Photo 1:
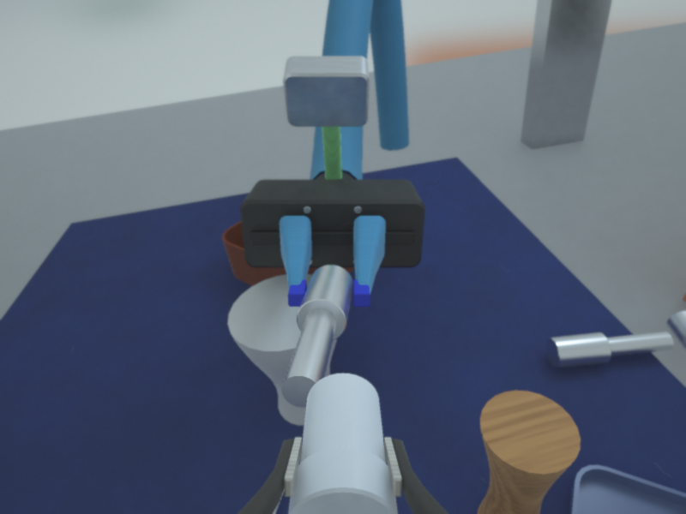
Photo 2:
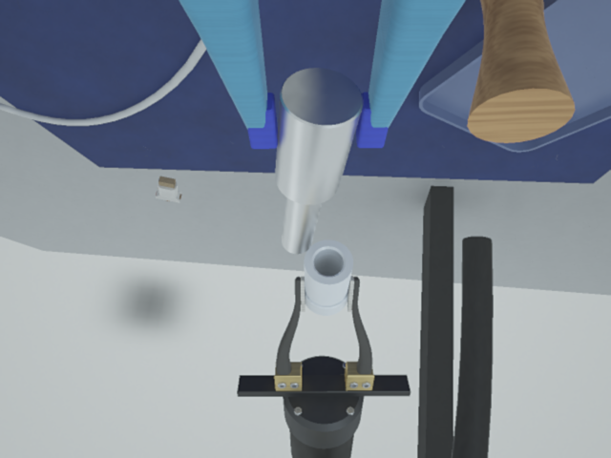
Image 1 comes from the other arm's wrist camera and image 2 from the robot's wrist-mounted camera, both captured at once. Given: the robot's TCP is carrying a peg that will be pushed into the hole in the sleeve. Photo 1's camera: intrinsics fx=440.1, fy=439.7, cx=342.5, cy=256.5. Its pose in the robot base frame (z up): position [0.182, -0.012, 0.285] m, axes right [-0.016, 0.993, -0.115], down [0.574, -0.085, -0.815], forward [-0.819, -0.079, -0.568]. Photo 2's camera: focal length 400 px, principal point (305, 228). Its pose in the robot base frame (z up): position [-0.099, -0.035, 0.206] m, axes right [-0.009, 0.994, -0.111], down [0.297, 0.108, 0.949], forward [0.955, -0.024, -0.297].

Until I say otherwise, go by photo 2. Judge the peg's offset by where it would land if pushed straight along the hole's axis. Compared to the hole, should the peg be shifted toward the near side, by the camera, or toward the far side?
Toward the near side, 5.0 mm.

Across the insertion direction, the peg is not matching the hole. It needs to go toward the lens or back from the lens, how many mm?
Toward the lens, 5.0 mm.

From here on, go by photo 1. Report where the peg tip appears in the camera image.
(300, 391)

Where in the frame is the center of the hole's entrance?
(342, 402)

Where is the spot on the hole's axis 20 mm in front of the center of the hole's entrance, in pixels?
(342, 365)

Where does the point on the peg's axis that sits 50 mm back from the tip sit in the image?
(321, 319)

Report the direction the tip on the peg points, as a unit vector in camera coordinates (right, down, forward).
[-0.11, 0.39, -0.91]

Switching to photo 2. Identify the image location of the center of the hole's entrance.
(328, 261)

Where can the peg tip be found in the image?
(296, 240)

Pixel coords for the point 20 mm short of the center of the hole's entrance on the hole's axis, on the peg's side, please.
(330, 242)

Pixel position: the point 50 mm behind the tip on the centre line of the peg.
(308, 175)

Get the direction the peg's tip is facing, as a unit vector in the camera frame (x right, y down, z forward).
[-0.10, 0.49, 0.87]

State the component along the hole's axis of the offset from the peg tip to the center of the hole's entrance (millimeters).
11.9 mm

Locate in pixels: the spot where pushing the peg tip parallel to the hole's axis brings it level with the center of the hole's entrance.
(297, 251)

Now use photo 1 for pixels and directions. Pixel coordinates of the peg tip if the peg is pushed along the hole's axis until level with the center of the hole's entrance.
(297, 415)
